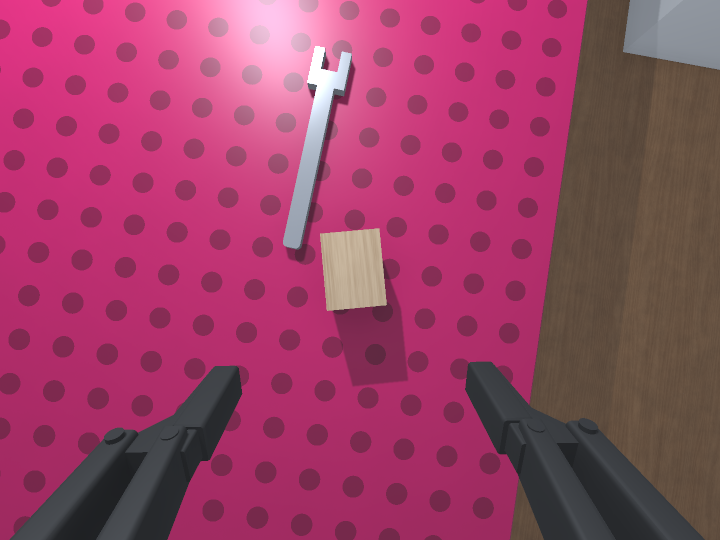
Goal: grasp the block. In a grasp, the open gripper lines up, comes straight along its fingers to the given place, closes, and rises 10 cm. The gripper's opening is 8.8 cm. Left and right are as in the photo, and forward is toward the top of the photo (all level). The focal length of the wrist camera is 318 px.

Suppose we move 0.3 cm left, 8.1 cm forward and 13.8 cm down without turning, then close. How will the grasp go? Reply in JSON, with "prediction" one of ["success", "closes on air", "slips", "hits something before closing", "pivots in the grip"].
{"prediction": "success"}
